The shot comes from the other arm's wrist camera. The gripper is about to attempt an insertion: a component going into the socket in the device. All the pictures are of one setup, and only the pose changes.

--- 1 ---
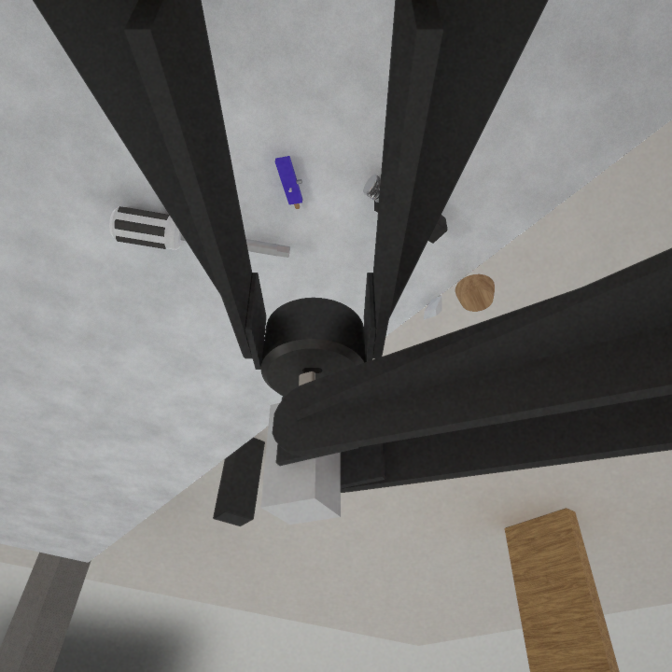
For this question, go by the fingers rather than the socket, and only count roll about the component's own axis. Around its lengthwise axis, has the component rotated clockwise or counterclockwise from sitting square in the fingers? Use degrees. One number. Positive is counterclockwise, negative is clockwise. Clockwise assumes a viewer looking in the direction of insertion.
0
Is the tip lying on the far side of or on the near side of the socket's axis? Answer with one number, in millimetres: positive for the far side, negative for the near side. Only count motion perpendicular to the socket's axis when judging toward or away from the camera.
2.0
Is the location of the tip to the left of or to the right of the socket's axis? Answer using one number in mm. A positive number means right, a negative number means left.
-1.6
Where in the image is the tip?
(307, 374)
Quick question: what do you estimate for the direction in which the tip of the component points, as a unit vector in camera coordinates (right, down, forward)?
[0.00, -0.79, 0.61]

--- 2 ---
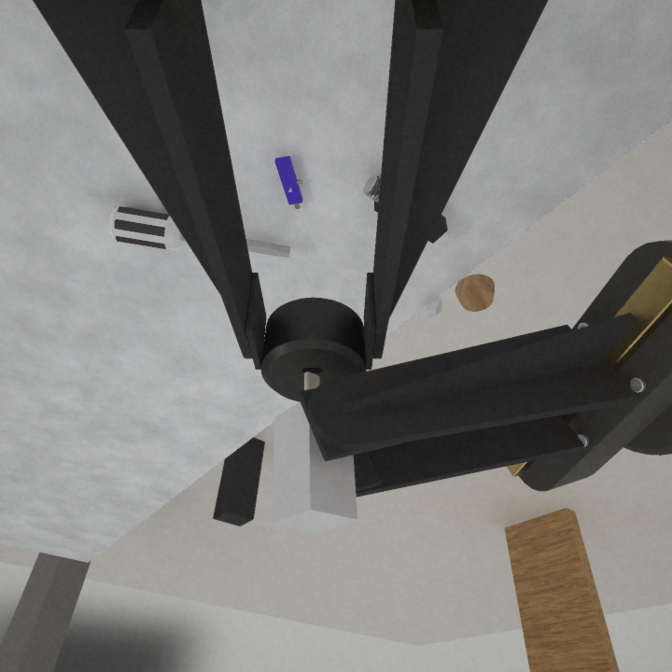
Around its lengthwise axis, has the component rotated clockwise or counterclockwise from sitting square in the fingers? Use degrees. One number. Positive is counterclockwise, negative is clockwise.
-29
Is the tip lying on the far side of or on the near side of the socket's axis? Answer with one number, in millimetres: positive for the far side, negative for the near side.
-3.2
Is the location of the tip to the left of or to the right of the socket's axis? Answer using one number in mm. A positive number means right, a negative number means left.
-0.1
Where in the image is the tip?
(311, 375)
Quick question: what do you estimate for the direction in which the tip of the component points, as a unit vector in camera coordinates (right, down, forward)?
[-0.04, -0.81, 0.58]

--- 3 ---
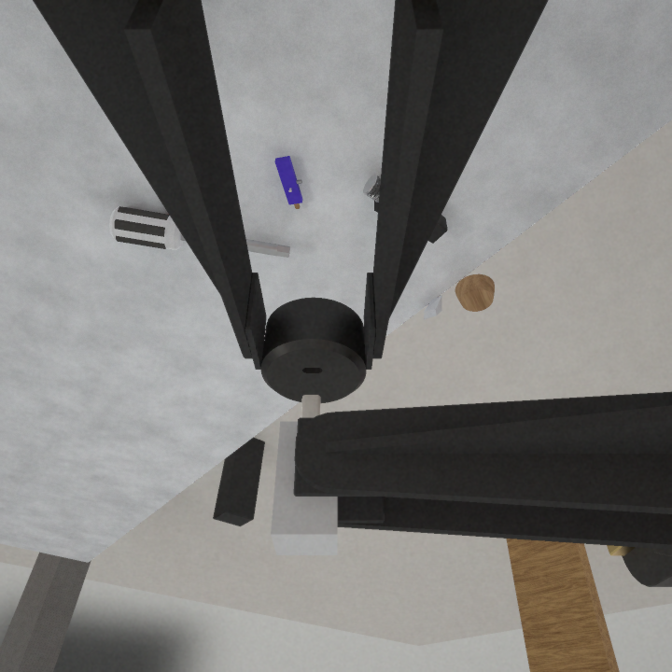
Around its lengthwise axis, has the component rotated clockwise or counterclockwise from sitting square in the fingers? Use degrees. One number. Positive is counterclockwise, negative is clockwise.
0
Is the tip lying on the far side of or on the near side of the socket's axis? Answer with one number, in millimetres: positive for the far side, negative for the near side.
0.0
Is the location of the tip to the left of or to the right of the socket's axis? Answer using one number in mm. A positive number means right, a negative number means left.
0.0
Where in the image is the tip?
(311, 396)
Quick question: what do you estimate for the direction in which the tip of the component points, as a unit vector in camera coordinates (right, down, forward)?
[0.00, -0.76, 0.65]

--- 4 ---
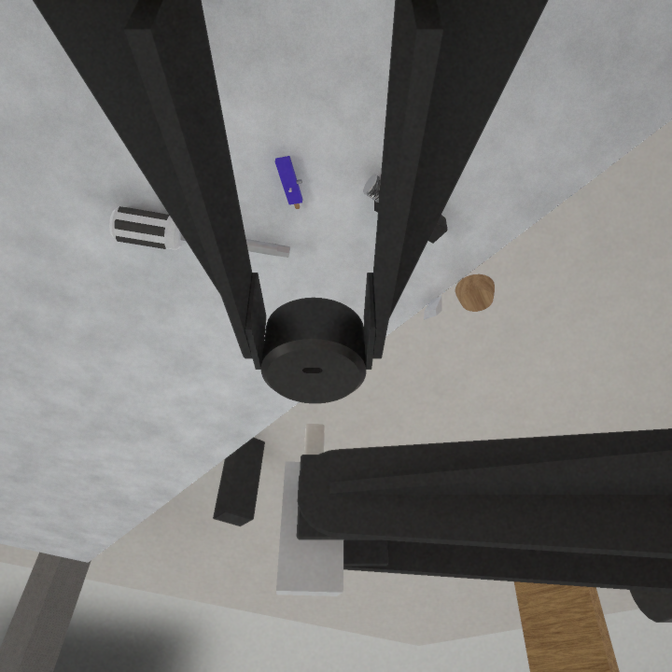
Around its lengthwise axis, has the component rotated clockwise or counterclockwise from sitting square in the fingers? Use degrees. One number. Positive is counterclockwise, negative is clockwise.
-6
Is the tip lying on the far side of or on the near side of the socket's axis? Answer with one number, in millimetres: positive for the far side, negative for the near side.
0.1
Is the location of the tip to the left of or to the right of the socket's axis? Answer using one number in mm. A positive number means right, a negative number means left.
1.5
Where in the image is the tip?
(315, 425)
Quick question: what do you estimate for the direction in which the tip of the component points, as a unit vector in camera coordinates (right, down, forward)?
[0.02, -0.86, 0.51]

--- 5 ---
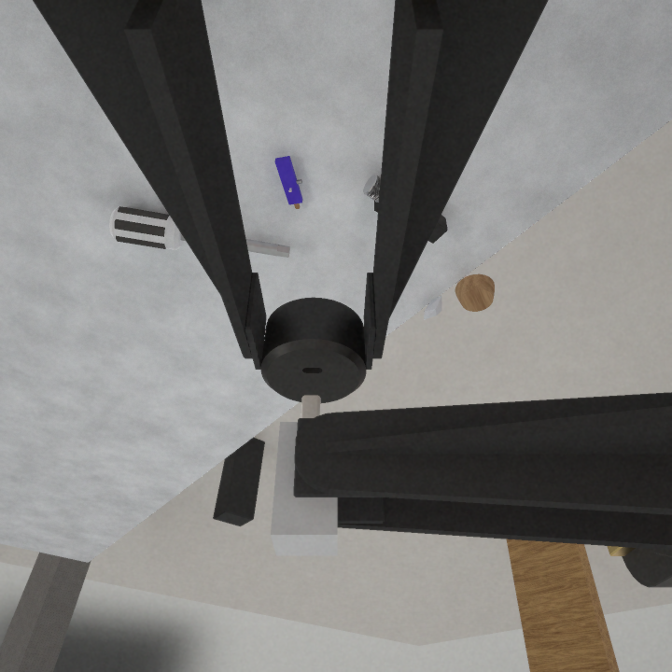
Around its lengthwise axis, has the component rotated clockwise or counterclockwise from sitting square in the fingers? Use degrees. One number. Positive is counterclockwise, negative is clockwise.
0
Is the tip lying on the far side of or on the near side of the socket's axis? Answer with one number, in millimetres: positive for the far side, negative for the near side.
0.0
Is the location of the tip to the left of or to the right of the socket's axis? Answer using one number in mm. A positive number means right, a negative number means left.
0.0
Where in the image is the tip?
(311, 397)
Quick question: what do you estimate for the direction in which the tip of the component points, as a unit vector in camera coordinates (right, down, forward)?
[0.00, -0.76, 0.65]

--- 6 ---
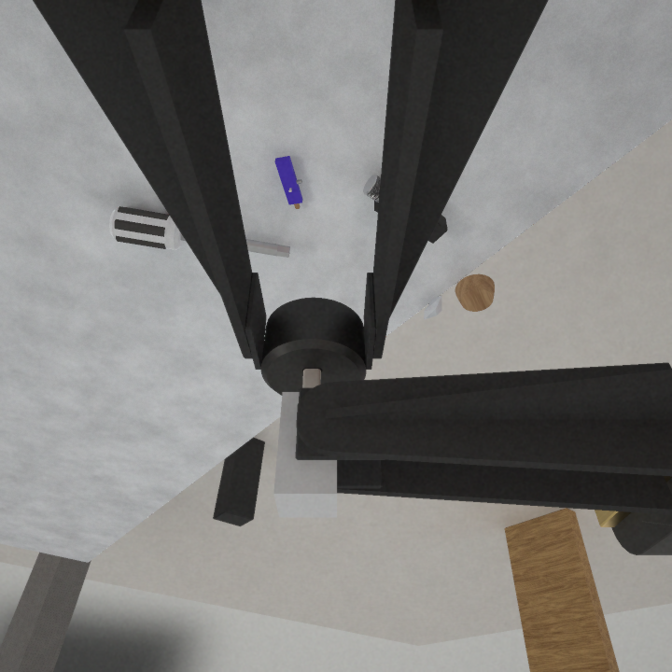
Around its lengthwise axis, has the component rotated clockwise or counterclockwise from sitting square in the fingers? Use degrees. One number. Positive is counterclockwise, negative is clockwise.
0
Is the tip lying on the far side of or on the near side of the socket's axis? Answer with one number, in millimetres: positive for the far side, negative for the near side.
-0.1
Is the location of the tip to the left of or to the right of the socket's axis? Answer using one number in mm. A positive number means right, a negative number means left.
-0.1
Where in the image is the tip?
(312, 370)
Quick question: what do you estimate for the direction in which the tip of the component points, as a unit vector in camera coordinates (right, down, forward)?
[0.00, -0.76, 0.65]

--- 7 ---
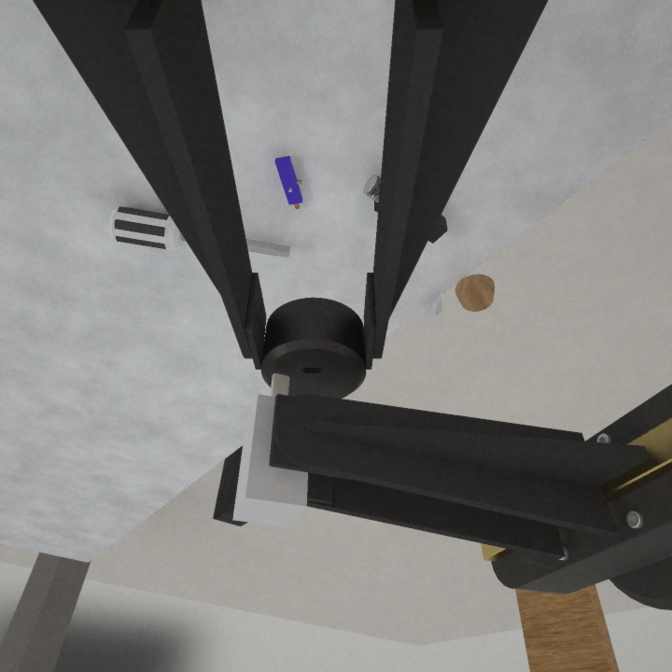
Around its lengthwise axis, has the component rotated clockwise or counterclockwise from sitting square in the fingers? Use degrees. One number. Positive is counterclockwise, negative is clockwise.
0
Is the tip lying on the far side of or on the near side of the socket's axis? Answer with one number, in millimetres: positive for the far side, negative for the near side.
1.9
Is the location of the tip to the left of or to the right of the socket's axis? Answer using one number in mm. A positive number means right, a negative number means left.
-10.1
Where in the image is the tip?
(281, 376)
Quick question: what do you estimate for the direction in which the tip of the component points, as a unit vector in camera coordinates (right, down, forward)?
[0.00, -0.76, 0.65]

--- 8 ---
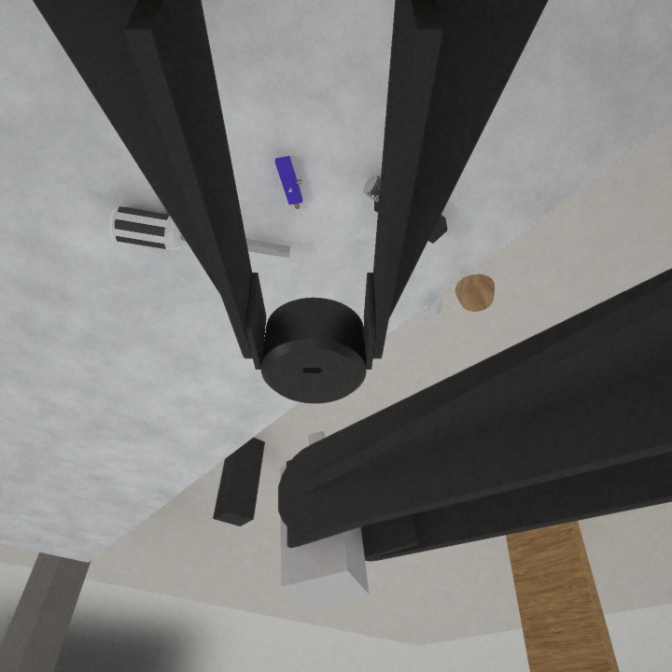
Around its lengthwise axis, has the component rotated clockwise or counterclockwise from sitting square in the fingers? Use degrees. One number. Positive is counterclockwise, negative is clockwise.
-14
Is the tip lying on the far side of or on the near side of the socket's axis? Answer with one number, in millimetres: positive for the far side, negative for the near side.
2.6
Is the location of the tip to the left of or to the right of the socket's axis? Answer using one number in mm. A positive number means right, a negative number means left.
1.8
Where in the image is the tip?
(315, 434)
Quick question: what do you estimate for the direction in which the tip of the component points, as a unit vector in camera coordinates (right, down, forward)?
[-0.09, -0.67, 0.74]
